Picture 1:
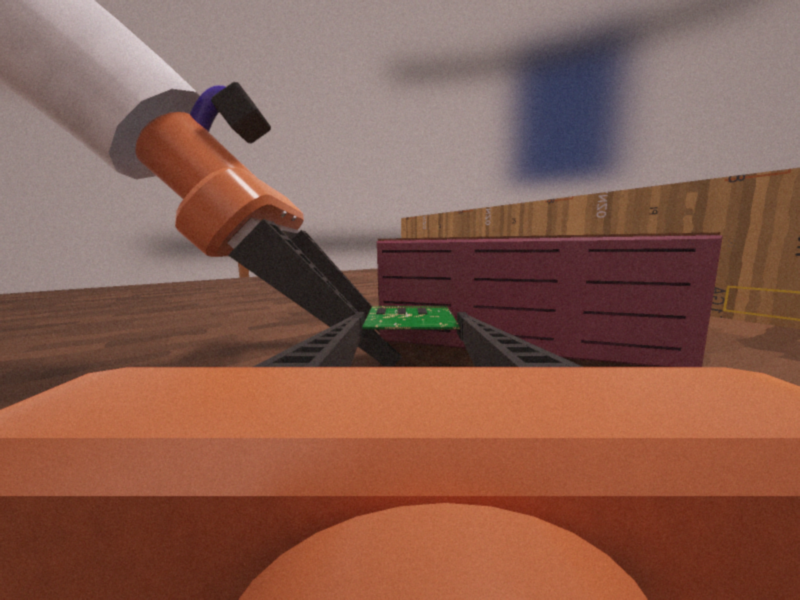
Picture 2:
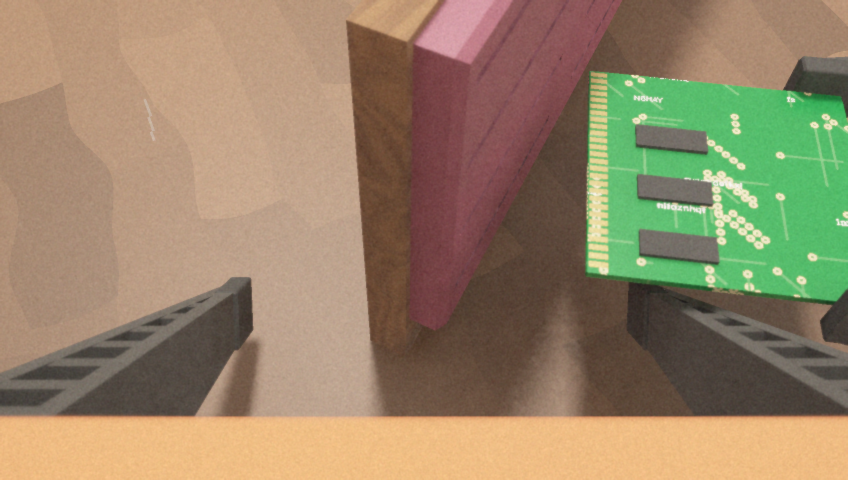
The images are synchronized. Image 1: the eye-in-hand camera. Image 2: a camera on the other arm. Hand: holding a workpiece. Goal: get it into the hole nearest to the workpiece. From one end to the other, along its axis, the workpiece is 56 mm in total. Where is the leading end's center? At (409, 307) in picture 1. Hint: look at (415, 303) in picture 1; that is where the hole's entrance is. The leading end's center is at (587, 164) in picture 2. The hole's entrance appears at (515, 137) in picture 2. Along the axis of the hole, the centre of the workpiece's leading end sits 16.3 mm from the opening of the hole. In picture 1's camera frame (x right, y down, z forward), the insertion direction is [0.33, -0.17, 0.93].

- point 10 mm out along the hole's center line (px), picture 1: (412, 306)
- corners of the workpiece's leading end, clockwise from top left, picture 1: (373, 306), (445, 306), (445, 308), (373, 308)
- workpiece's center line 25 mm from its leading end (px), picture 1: (410, 315)
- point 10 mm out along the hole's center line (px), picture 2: (559, 154)
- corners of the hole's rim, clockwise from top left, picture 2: (562, 54), (560, 61), (461, 234), (461, 228)
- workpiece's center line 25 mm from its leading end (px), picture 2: (708, 177)
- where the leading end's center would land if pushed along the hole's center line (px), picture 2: (515, 137)
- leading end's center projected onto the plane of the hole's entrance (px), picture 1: (415, 303)
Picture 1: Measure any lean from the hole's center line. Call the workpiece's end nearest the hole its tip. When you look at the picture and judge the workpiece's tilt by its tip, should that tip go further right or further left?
The tip should go further right.
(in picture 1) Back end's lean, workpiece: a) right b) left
a
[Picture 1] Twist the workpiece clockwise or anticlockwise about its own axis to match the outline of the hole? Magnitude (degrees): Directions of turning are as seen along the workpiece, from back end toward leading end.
anticlockwise, 1 degree
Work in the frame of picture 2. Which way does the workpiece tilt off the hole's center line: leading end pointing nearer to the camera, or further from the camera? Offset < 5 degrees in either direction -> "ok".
nearer
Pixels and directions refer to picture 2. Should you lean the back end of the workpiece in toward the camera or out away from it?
toward
